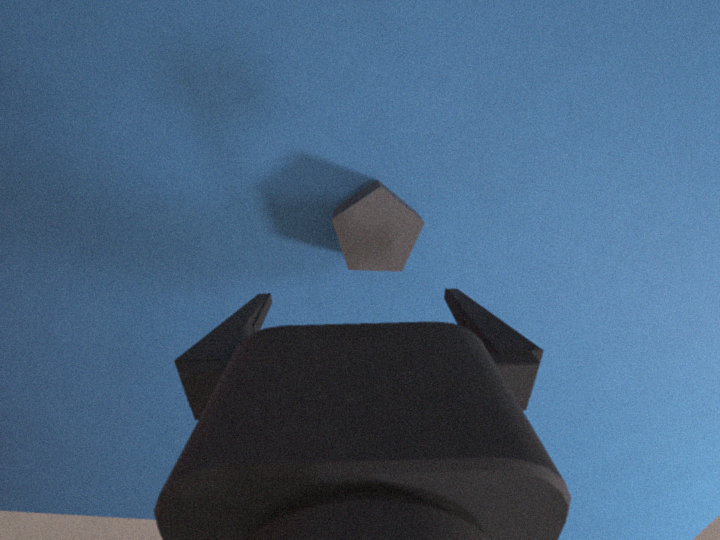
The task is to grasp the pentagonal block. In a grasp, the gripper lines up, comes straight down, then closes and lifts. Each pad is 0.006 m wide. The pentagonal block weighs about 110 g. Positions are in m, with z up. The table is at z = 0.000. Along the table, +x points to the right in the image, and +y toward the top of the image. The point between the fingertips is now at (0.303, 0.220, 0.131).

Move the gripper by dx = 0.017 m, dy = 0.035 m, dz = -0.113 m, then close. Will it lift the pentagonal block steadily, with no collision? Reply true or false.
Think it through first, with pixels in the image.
Open fingertips: (321, 188) and (432, 185)
Their height above the table: 0.018 m
Way in: clear.
The fingers overlap it by 0.015 m from their tips.
They meet a corner or a slope.
That's too steep for friction to hold.
Answer: false

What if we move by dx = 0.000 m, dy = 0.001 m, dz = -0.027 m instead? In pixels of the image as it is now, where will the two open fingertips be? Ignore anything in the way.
(282, 273) and (432, 269)

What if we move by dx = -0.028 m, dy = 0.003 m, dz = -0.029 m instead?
(235, 269) and (385, 265)

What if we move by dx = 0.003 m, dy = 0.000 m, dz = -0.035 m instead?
(290, 269) and (433, 265)

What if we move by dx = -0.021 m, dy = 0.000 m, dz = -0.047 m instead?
(255, 261) and (392, 258)
